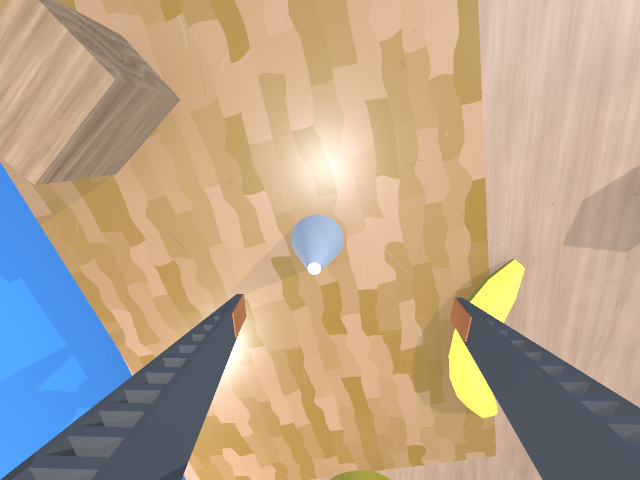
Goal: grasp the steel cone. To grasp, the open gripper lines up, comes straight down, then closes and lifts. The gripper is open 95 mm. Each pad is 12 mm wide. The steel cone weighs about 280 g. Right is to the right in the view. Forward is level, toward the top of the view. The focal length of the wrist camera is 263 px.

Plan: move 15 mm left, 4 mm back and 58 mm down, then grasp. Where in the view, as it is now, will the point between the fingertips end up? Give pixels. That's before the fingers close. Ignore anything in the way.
(319, 262)

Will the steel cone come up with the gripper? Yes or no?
Yes

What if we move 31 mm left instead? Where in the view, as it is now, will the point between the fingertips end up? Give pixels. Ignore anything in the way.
(281, 306)

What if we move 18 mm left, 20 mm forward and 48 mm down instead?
(312, 232)

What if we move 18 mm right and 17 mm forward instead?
(390, 274)

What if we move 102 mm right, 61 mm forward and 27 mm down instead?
(566, 165)
